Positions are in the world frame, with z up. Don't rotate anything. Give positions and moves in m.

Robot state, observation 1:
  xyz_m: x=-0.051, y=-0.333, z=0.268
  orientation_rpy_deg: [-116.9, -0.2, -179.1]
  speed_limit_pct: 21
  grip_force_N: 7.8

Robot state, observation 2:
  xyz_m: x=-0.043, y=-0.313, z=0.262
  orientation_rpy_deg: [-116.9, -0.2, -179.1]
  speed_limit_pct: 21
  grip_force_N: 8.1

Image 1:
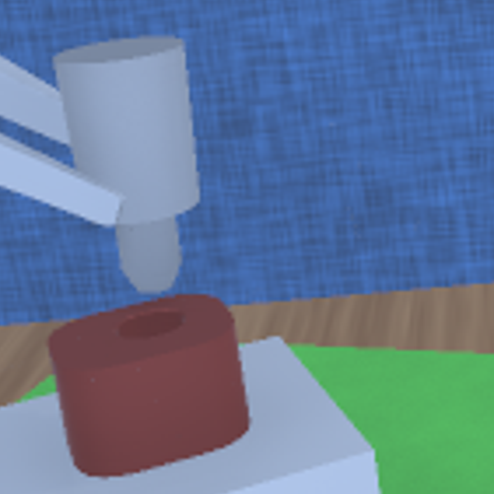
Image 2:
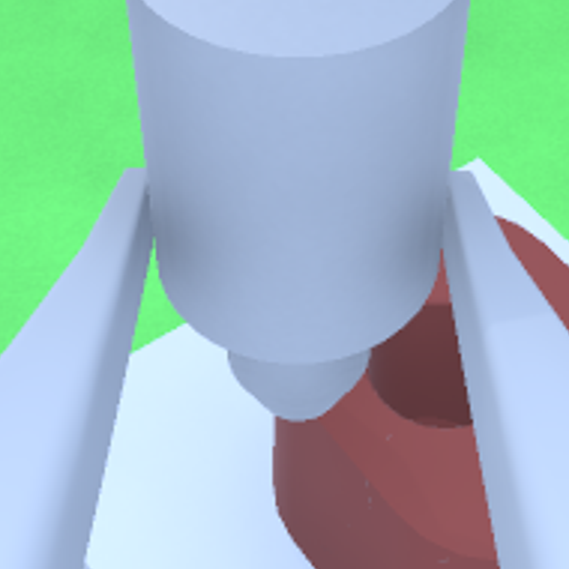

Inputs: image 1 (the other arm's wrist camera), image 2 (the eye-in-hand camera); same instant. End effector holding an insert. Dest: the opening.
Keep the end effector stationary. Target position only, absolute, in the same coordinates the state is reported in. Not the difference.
x=-0.043, y=-0.313, z=0.262
